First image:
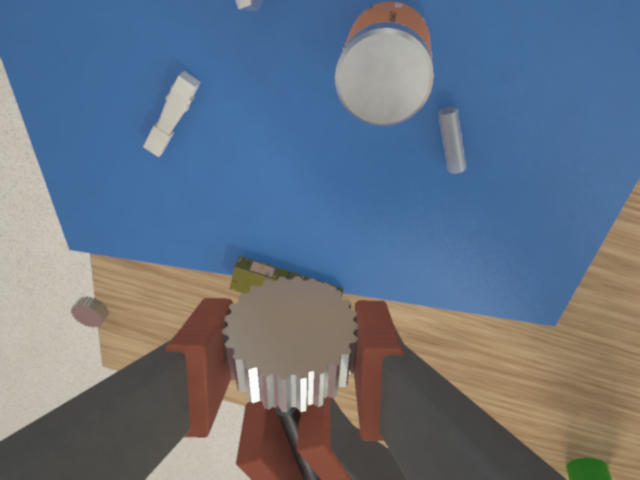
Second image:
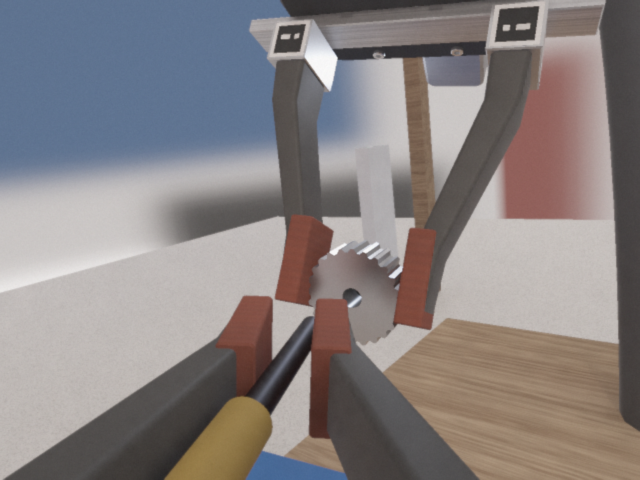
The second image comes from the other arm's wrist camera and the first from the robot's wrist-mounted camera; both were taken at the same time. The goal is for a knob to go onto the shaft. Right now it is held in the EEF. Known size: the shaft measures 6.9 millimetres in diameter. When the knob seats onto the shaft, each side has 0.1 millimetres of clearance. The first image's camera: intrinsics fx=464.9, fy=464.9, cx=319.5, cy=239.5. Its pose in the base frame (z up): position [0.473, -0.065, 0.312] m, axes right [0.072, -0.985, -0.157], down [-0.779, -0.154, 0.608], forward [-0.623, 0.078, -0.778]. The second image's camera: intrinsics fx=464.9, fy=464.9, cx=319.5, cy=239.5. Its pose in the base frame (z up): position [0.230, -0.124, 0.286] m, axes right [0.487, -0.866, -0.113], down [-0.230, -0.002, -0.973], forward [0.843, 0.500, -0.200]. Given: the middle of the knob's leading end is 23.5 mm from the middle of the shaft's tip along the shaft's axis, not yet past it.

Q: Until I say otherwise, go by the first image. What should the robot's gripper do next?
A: Tilt the knob's back end 11° left and 6° away from the camera, pivoting on its leading end. Move the knob 7 mm left and 4 mm away from the camera. Then push it straight on.
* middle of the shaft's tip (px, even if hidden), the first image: (285, 403)
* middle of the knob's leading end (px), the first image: (291, 354)
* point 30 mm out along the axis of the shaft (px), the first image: (260, 337)
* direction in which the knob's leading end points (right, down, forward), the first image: [-0.03, 0.79, 0.61]
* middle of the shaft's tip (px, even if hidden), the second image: (313, 324)
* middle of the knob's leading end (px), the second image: (351, 297)
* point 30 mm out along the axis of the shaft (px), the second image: (334, 293)
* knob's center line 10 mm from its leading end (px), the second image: (362, 289)
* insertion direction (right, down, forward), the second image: [-0.25, 0.21, -0.95]
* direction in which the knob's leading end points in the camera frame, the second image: [-0.45, 0.22, -0.87]
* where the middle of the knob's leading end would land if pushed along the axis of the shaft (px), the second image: (337, 323)
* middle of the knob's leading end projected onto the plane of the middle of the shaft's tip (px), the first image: (308, 405)
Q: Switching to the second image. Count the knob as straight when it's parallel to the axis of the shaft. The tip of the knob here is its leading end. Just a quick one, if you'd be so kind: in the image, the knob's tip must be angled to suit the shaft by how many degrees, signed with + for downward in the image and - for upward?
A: -2°
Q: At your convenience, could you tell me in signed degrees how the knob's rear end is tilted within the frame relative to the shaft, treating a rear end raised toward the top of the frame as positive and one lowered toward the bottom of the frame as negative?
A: +2°
